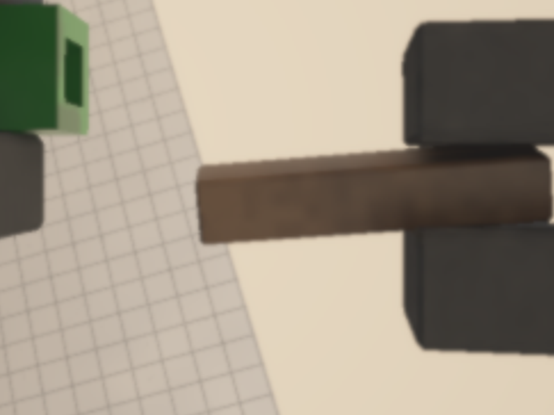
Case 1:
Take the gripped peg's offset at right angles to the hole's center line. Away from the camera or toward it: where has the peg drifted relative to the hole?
Toward it
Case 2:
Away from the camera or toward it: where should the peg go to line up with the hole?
Away from it
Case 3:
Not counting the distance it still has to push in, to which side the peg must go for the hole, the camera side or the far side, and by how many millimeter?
To the far side, 3 mm.
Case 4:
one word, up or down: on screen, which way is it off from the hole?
down
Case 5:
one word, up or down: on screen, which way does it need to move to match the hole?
up
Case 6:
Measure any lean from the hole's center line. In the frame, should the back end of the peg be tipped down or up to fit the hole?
down
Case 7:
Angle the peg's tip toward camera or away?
away
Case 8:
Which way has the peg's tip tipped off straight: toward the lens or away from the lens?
Toward the lens, by 2.8°.
